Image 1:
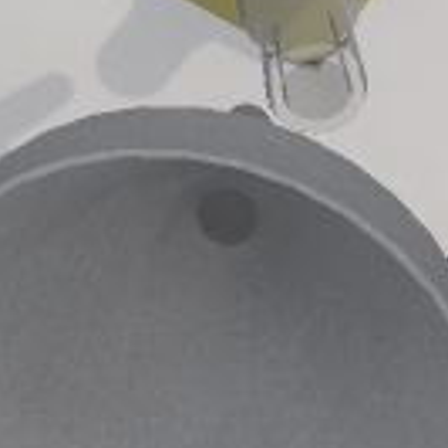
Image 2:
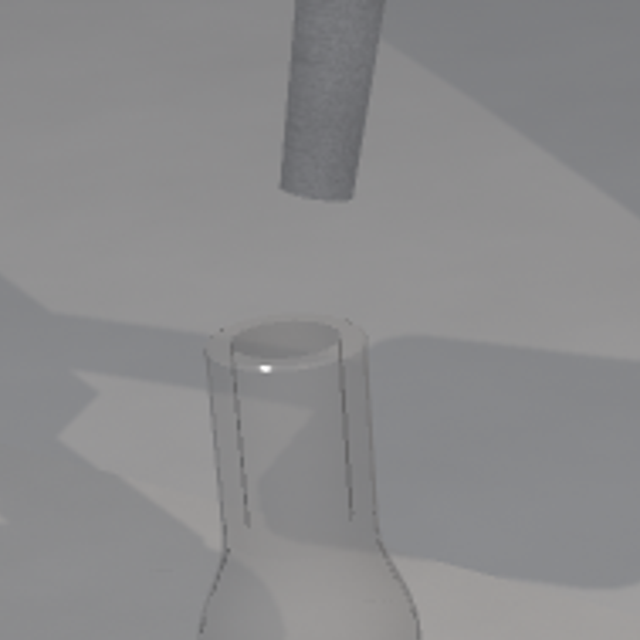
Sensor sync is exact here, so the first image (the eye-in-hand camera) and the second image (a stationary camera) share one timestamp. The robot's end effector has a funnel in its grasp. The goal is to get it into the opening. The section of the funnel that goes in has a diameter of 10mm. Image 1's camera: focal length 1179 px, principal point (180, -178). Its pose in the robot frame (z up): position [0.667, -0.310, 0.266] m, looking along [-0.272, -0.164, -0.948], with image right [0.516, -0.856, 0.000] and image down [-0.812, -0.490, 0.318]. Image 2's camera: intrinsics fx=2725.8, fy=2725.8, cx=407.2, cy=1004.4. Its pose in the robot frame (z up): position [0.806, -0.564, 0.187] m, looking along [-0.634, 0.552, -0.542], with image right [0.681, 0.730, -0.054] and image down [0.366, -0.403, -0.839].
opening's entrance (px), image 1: (317, 90)
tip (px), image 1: (248, 127)
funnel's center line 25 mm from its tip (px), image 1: (230, 201)
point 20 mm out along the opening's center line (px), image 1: (331, 159)
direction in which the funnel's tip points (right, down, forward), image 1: [0.15, -0.16, 0.98]
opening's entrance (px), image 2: (285, 339)
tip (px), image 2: (316, 192)
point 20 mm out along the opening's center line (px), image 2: (270, 149)
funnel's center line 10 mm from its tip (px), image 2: (328, 96)
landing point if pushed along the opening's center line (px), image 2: (324, 301)
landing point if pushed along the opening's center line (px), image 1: (244, 87)
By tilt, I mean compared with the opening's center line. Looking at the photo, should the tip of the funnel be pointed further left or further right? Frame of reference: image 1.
It should be pointed further left.
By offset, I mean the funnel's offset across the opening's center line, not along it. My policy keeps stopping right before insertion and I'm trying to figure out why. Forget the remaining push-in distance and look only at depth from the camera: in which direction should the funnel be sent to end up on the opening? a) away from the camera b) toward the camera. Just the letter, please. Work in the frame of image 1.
a
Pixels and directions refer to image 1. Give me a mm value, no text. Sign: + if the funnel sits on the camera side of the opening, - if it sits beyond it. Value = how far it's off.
2.4
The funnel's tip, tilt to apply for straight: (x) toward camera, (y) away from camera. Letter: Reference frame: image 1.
x
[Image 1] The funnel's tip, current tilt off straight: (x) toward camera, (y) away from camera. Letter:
y
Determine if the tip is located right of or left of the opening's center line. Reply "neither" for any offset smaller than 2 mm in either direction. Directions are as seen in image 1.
left
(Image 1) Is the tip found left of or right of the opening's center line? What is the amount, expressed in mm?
left, 12.2 mm
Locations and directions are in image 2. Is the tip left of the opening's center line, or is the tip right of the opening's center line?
right
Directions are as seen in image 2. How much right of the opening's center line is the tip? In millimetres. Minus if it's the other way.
+4.5
